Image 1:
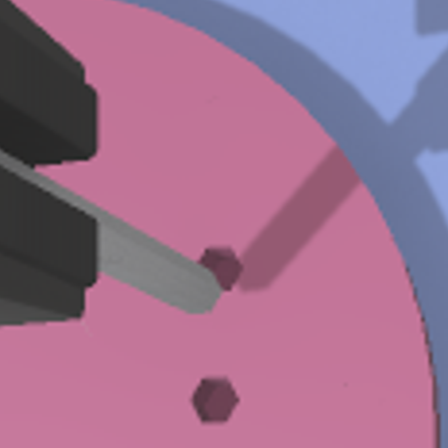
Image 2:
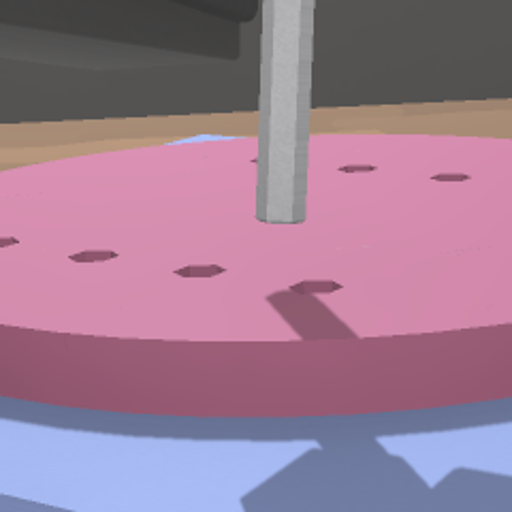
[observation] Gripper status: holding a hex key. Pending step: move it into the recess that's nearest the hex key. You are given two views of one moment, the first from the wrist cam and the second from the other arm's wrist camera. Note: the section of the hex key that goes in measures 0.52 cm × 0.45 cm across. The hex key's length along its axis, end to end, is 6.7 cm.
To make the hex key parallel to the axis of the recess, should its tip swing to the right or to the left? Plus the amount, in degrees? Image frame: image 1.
Left, 8°

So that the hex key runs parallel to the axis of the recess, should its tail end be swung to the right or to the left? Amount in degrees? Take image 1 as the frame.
Right, 8°

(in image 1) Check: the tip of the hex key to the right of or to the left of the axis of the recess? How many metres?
Left, 0.0002 m

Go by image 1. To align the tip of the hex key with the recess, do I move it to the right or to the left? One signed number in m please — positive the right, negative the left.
0.0002

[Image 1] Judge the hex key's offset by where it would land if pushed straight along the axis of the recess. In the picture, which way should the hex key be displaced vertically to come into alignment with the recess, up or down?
Up

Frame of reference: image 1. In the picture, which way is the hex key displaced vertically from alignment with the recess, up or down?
Down
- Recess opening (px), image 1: [218, 269]
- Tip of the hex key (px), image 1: [201, 293]
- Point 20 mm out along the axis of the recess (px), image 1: [166, 222]
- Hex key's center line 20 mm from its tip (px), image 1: [117, 249]
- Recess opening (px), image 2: [315, 287]
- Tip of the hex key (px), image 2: [280, 221]
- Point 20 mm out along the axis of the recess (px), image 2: [308, 92]
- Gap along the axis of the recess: 0.0064 m
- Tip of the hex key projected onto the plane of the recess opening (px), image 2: [283, 282]
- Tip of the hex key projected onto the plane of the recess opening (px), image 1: [216, 305]

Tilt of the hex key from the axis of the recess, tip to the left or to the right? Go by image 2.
Left

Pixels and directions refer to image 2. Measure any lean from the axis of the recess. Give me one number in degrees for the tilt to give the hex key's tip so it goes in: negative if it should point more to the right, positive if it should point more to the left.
-5°

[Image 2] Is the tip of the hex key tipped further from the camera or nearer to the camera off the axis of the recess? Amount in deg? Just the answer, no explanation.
Nearer, 7°

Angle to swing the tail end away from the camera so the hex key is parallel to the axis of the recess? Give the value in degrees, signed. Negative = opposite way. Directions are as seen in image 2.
-7
